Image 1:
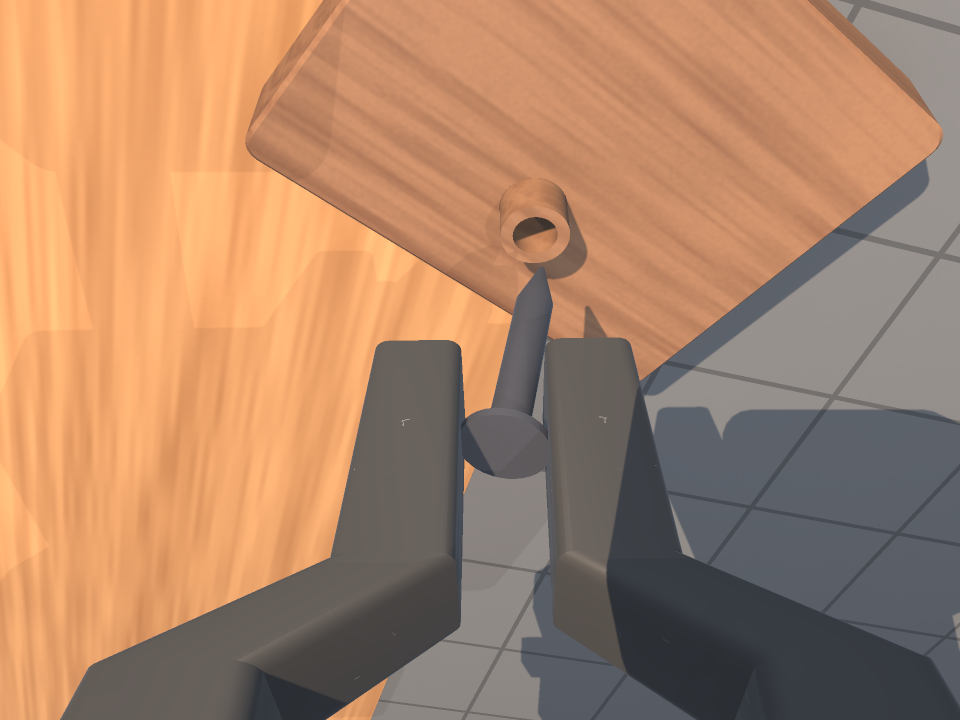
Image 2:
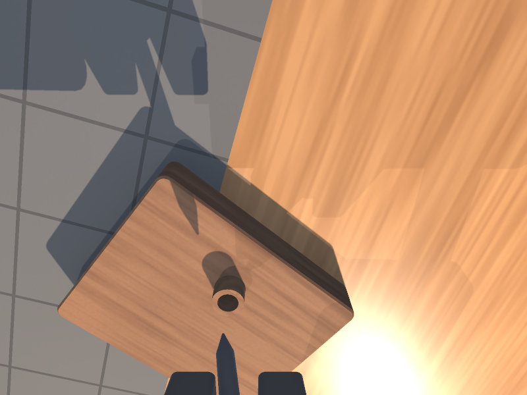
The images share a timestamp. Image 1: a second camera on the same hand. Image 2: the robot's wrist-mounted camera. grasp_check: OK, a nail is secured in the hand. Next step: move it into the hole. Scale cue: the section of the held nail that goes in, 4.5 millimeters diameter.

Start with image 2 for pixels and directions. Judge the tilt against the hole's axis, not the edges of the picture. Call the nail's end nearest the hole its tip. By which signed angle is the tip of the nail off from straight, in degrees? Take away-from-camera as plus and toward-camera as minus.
+2°

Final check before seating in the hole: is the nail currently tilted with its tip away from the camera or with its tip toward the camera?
It is tilted with its tip 2° away from the camera.

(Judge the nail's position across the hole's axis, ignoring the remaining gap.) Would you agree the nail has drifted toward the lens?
No

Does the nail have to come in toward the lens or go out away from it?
in

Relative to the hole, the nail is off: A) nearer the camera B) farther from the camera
B

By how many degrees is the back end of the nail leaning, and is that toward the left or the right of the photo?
10°, toward the right.

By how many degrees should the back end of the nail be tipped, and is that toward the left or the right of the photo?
10°, toward the left.

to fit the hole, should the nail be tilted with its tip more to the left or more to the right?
right
